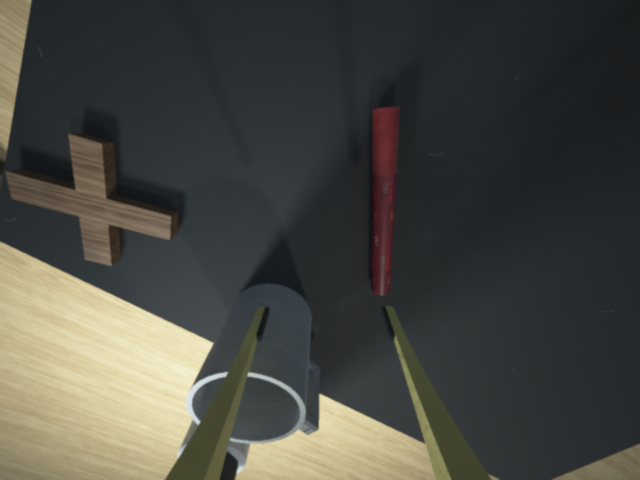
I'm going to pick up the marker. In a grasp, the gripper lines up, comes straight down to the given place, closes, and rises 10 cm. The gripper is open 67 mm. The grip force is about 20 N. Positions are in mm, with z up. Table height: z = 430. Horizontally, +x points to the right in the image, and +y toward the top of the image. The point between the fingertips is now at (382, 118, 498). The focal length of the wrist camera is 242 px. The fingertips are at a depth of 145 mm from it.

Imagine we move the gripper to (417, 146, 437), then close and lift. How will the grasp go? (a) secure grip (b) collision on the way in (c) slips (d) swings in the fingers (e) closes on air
a
